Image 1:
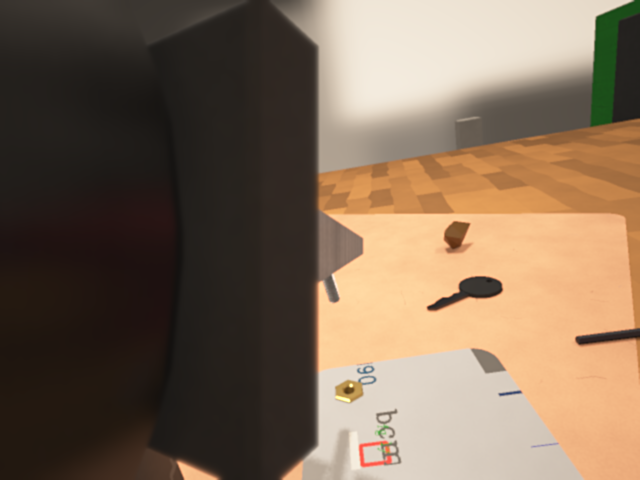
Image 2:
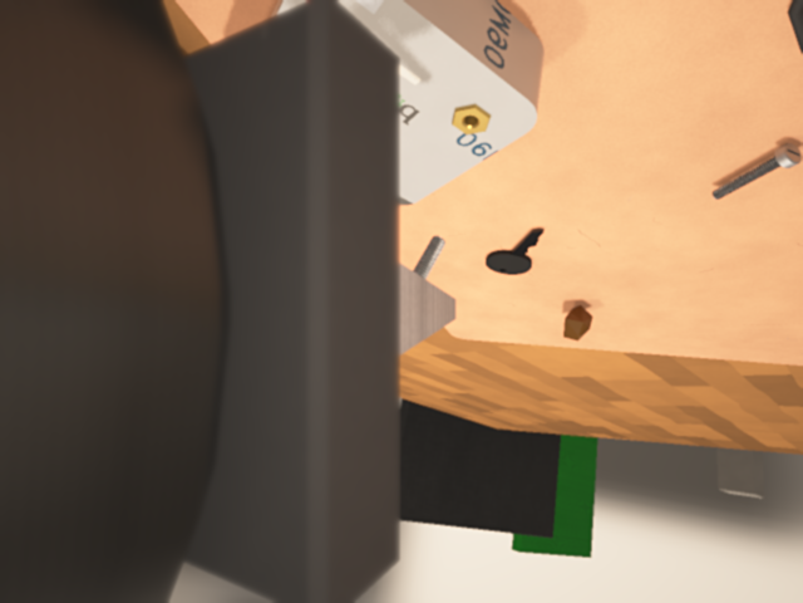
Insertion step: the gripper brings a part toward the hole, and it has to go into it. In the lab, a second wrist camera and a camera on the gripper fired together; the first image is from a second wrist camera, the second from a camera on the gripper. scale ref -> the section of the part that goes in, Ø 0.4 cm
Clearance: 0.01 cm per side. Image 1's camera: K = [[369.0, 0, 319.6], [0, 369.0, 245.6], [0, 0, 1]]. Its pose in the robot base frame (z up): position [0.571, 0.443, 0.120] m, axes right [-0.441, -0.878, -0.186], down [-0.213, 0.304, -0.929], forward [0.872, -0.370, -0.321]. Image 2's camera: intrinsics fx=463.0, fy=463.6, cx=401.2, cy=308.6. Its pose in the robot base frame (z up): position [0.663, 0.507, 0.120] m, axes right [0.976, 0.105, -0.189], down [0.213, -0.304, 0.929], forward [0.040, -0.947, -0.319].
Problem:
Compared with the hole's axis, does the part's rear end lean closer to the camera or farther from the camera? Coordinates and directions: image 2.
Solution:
Closer
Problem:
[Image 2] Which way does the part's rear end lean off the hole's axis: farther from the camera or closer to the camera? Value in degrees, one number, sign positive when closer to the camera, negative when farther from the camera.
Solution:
14
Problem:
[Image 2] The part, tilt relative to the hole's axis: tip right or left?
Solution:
Right
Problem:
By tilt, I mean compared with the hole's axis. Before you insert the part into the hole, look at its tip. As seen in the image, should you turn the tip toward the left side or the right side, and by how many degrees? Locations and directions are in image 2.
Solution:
The left side, 14 degrees
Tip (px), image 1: (334, 299)
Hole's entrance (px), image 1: (348, 389)
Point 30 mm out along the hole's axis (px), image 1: (334, 320)
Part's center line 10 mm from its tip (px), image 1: (327, 278)
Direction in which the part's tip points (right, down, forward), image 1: [0.24, 0.75, 0.62]
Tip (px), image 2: (438, 240)
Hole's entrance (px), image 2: (470, 121)
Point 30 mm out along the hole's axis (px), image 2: (454, 211)
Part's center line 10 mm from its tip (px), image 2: (423, 267)
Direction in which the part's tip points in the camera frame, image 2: [0.42, -0.75, 0.51]
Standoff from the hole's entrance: 39.3 mm
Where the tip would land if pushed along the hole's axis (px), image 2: (461, 120)
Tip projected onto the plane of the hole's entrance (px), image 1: (353, 393)
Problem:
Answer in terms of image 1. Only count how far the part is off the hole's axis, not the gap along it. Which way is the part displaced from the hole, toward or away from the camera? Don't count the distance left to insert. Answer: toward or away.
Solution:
toward
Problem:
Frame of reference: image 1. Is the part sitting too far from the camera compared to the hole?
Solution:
No
